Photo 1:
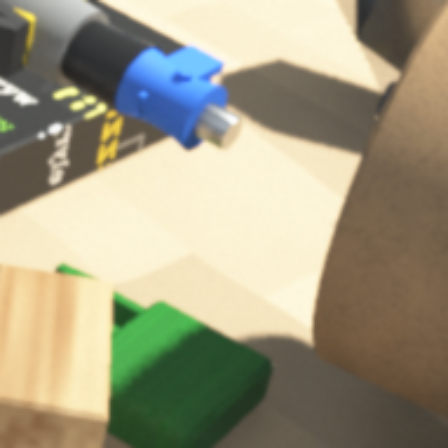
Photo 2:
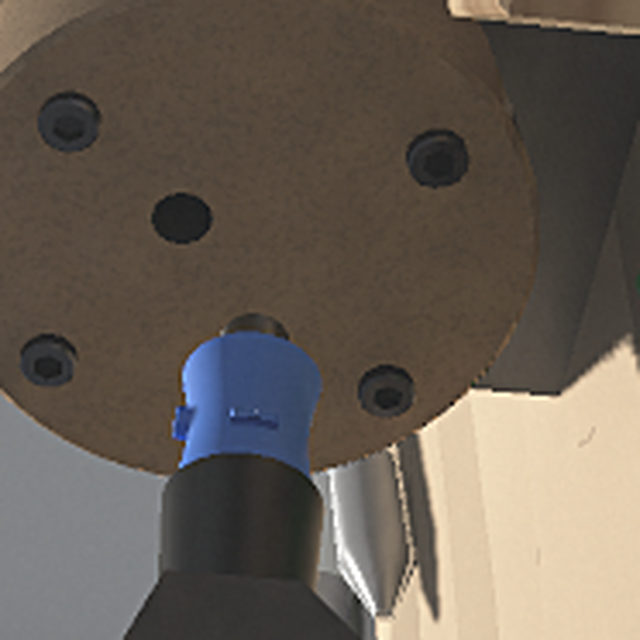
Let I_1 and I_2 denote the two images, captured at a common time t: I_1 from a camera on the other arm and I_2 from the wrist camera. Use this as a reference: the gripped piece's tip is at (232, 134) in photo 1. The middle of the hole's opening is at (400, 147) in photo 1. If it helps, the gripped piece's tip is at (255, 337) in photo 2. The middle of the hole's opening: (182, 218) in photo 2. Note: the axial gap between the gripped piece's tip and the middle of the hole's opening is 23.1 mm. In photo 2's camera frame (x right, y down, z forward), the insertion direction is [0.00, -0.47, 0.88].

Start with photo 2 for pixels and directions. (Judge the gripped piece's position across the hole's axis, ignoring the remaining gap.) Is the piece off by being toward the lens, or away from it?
Toward the lens, 4 mm.
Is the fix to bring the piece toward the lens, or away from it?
Away from the lens, 4 mm.
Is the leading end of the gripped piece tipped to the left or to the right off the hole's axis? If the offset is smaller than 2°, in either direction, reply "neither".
right
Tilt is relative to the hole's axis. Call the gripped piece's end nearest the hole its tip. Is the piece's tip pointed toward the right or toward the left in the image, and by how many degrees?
Toward the right, 5°
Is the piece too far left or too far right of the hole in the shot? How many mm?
Right, 6 mm
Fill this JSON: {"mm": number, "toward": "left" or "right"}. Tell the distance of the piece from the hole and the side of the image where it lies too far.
{"mm": 6, "toward": "right"}
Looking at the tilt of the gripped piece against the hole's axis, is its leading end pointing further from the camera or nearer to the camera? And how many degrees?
nearer, 7°
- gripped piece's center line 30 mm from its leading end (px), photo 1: (76, 46)
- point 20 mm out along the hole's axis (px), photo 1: (271, 98)
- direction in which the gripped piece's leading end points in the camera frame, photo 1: [0.71, 0.46, -0.53]
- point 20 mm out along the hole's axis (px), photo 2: (179, 347)
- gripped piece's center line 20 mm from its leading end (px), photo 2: (240, 532)
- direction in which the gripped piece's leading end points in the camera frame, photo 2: [0.08, -0.58, 0.81]
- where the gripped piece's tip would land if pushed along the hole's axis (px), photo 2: (247, 187)
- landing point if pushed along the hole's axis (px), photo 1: (379, 194)
